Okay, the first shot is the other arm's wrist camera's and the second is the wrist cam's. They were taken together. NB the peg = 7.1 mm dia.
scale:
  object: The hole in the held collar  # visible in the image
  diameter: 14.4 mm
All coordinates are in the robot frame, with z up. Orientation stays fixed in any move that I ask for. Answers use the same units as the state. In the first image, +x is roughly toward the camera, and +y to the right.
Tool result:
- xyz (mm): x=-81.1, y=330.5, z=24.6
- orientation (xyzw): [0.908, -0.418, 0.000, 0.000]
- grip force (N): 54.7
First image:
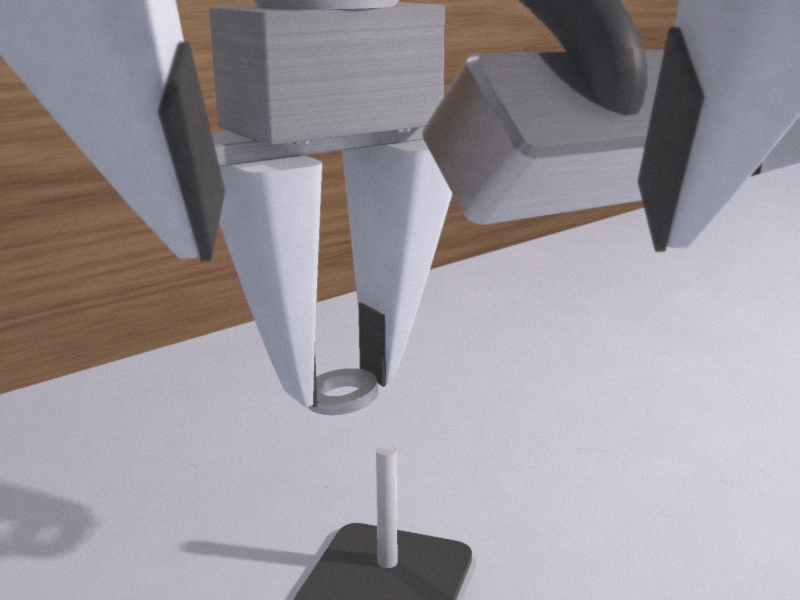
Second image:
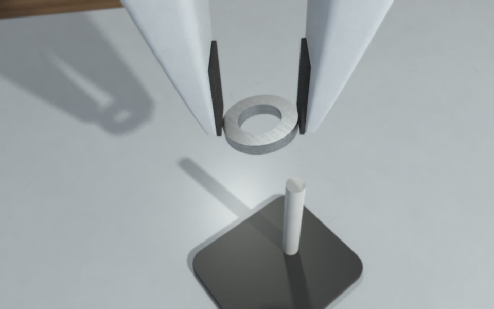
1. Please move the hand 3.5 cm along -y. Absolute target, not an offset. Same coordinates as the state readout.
x=-81.1, y=295.5, z=24.6
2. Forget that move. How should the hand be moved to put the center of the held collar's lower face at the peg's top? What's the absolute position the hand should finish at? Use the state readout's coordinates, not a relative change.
x=-82.2, y=345.0, z=4.8
